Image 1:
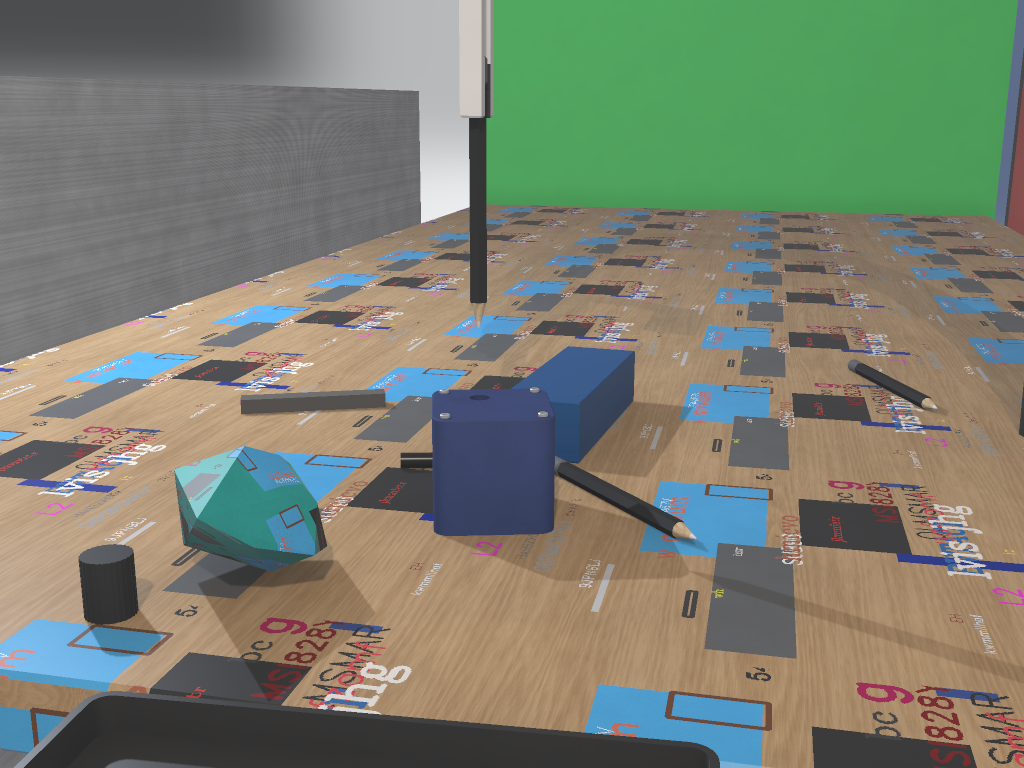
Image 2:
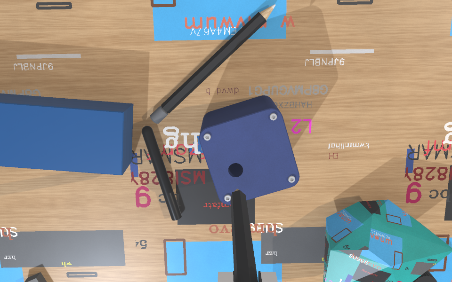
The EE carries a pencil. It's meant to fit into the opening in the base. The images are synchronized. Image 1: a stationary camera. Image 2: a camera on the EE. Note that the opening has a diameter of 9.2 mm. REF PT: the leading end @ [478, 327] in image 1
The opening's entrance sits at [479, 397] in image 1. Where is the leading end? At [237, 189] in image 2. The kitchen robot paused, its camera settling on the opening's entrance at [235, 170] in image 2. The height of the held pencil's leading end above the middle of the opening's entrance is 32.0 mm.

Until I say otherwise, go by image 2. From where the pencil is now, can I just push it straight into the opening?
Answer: Yes. It's lined up and straight, so slide it straight in.
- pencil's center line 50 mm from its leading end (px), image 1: [478, 212]
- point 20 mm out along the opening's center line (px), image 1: [479, 353]
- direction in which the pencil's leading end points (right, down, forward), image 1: [0.00, 0.97, 0.25]
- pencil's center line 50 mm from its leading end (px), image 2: [241, 230]
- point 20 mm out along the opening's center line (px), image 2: [236, 181]
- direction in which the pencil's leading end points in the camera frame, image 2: [-0.01, -0.24, 0.97]
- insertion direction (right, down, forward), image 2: [0.00, -0.24, 0.97]
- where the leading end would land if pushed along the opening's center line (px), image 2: [235, 170]
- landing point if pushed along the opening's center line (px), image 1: [478, 397]
